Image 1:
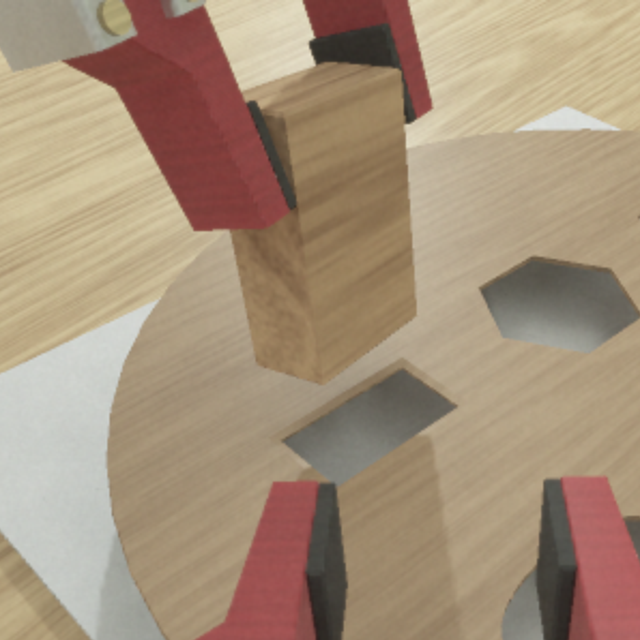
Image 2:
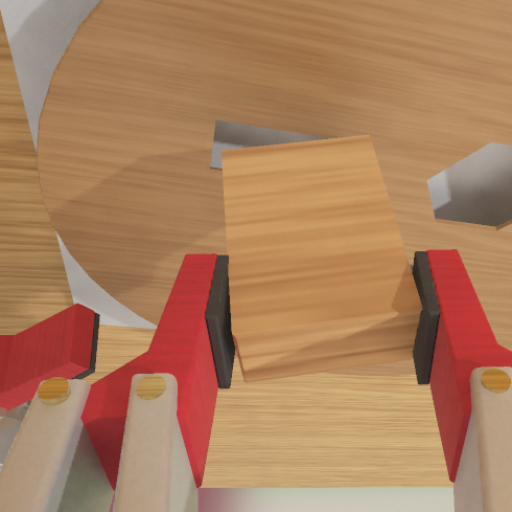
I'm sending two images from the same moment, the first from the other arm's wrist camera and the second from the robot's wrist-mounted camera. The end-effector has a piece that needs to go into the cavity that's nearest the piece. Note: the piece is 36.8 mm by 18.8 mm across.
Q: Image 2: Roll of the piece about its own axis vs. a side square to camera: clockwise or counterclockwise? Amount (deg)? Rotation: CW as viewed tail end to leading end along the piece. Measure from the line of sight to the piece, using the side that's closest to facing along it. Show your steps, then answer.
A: Across its leading end, its midline runs from [229, 177] to [365, 162]
Square to the camera, that would run from [230, 181] to [364, 158]
So it's rolled about 5° clockwise
So: Clockwise, 5°

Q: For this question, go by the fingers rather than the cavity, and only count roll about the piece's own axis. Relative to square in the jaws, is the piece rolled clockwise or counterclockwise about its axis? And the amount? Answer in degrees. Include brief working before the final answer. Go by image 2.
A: Across its leading end, its midline runs from [229, 177] to [365, 162]
Square in the fingers, that would run from [229, 176] to [364, 162]
So it's rolled about 1° counterclockwise
So: Counterclockwise, 1°

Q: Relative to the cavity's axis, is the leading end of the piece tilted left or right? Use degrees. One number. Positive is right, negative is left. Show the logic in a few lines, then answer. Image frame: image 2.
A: Leading end at [297, 169]
50 mm back along its center line: [326, 329]
If it were straight, that would be at [296, 347]
The difference has a component of 28.0 px right
At about 4.71 px/mm, that's 28.0 / 4.71 = 5.9 mm
Its tail end leans asin(5.9 / 50) = 7° that way, so its leading end points left
So: -7

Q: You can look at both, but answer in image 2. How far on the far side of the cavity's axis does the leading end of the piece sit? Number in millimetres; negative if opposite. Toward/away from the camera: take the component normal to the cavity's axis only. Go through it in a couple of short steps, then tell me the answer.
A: Image 2: leading end at [297, 169], cavity at [279, 158]
Image 1: leading end at [340, 341], cavity at [371, 420]
Let g be the gap along the axis, d the offset away from image 2's camera, and s the offset to the right in image 2
s ≈ 5.0 mm
In image 2 it looks 2.8 mm out along the axis: 0.75 g + 0.66 d - 0.01 s = 2.8
In image 1 it looks 18.6 mm out along the axis: 0.73 g - 0.45 d + 0.52 s = 18.6
Solving: g = 14.5 mm, d = -12.1 mm
So: -12.1

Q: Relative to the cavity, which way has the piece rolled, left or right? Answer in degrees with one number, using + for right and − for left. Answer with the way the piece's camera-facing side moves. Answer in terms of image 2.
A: -14

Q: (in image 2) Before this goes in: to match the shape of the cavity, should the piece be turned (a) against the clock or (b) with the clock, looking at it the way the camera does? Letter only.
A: b

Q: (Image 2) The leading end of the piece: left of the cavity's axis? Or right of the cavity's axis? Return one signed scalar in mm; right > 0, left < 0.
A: 5.0

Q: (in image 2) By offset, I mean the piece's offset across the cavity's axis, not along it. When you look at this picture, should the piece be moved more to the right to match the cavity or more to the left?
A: left

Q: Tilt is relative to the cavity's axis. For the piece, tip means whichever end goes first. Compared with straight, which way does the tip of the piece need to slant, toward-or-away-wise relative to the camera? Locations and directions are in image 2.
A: Toward the camera
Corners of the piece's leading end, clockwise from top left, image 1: [261, 366], [354, 304], [413, 318], [323, 385]
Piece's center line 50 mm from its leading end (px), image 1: [310, 111]
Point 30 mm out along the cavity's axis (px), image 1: [364, 316]
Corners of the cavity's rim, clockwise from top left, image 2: [215, 122], [353, 144], [334, 189], [209, 170]
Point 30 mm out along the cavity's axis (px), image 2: [277, 244]
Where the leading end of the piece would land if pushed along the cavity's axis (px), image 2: [298, 128]
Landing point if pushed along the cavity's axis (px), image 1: [345, 389]

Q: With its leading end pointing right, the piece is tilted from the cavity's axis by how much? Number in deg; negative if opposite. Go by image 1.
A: 2

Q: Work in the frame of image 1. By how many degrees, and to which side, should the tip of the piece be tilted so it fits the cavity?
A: 2° to the left

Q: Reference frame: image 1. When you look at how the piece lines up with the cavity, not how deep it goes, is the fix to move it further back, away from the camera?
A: No

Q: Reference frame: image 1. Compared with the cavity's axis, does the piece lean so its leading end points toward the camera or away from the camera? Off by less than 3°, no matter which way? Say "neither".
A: Toward

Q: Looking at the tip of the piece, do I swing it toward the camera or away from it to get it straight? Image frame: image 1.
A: Away
